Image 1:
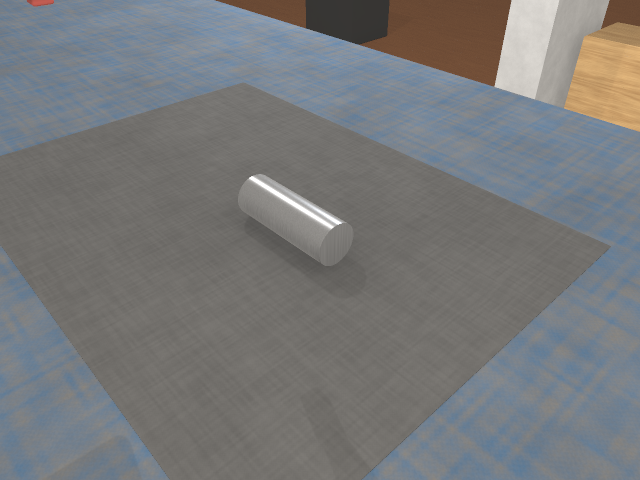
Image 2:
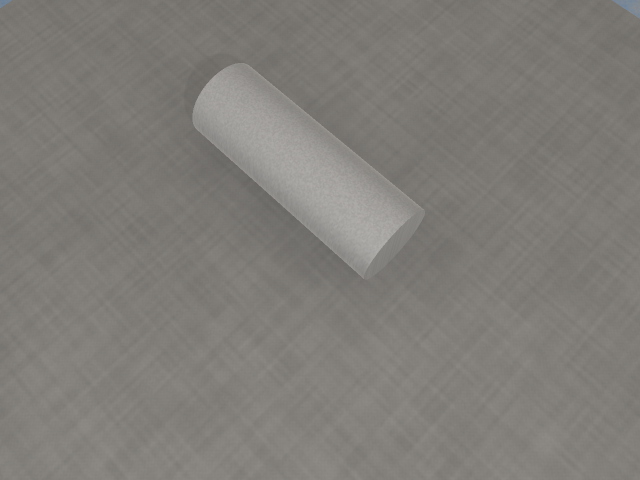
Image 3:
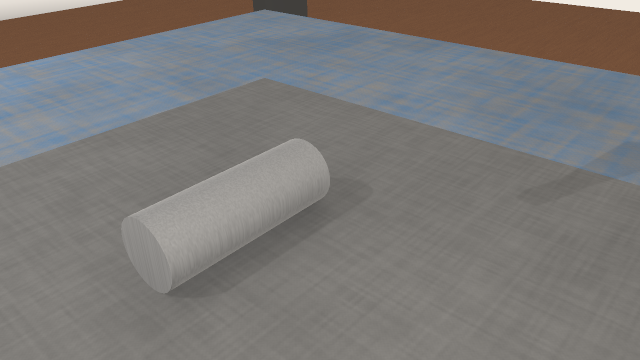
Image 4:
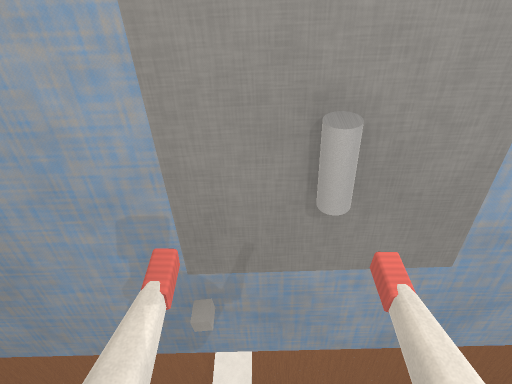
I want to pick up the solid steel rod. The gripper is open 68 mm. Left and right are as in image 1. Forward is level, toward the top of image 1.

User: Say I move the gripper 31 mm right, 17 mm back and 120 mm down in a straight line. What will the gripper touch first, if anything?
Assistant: The solid steel rod
